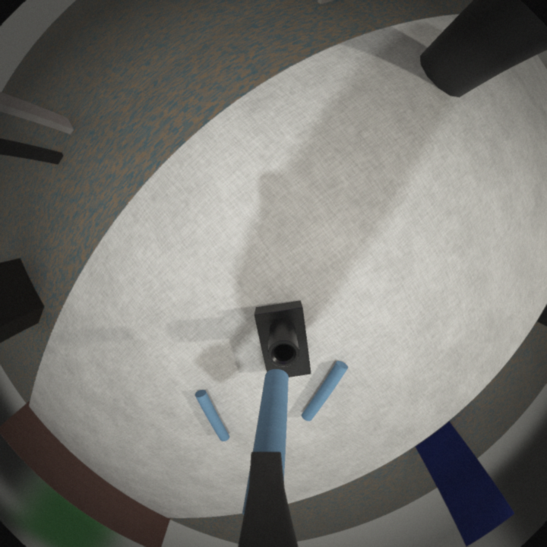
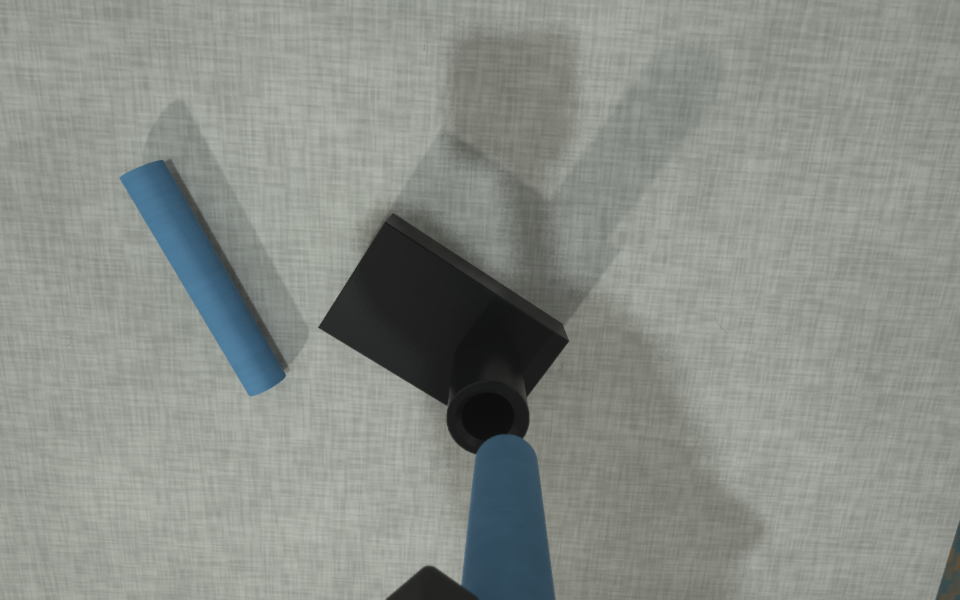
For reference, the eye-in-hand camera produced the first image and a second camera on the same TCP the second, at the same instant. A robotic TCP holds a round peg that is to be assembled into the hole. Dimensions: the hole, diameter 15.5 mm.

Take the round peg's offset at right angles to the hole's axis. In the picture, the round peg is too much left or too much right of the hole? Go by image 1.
Too much left

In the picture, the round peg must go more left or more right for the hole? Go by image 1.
More right

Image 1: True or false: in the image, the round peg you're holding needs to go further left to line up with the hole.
False

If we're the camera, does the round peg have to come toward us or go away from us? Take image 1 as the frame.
away from us

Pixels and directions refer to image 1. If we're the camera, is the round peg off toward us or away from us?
toward us

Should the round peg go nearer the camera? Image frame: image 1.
No

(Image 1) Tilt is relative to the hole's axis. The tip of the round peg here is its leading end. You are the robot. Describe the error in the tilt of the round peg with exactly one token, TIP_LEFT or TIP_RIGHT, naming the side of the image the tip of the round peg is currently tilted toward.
TIP_RIGHT

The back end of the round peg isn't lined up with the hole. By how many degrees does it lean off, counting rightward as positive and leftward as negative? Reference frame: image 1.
-4°

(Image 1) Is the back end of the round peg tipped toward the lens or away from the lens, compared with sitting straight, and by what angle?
Away from the lens, 6°

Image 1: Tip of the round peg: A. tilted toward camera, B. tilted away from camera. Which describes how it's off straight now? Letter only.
A

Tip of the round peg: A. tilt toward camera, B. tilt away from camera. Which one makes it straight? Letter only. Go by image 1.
B
